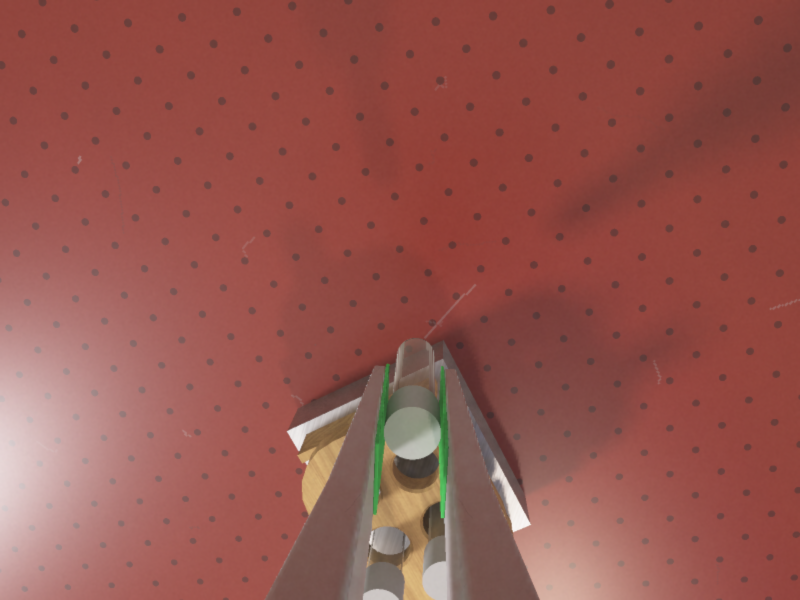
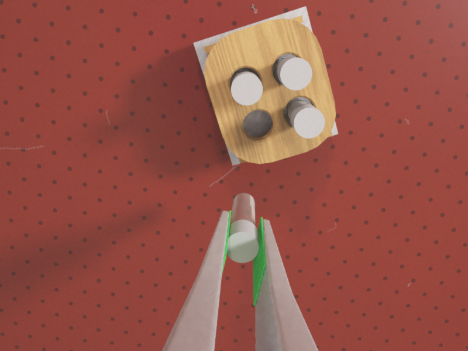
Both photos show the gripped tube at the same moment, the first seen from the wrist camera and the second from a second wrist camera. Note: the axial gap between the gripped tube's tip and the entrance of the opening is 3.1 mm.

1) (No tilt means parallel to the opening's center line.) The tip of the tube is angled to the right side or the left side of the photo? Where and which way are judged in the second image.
It is angled to the right side.
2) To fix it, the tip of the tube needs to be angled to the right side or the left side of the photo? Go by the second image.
It needs to be angled to the left side.
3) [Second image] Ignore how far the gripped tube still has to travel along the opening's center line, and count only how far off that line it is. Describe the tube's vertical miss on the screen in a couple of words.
Too far down
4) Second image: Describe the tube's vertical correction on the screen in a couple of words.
Move it up
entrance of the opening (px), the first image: (415, 469)
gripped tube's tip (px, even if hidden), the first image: (415, 354)
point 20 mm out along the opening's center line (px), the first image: (412, 504)
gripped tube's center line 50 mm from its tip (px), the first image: (412, 430)
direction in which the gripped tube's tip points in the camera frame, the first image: [0.03, -0.26, 0.96]
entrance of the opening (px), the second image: (258, 125)
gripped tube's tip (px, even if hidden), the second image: (243, 202)
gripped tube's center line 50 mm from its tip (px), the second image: (242, 245)
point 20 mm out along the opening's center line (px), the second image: (260, 133)
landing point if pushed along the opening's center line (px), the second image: (243, 200)
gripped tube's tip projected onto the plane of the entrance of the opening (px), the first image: (416, 350)
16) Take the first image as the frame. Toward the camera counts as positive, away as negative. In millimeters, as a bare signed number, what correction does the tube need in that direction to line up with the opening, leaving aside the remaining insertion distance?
-36.6
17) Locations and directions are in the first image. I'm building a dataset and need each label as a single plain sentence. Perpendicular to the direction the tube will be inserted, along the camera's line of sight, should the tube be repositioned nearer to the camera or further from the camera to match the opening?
It should be repositioned further from the camera.
